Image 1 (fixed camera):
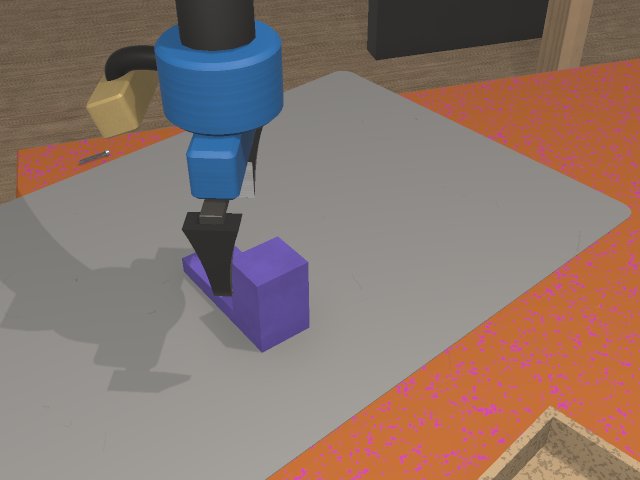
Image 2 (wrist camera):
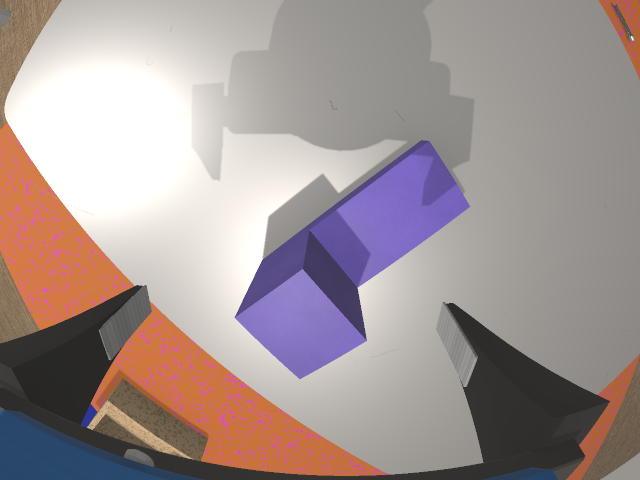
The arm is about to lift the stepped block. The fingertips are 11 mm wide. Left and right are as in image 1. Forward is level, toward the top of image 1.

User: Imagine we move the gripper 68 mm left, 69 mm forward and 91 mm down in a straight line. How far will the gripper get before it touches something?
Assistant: About 117 mm
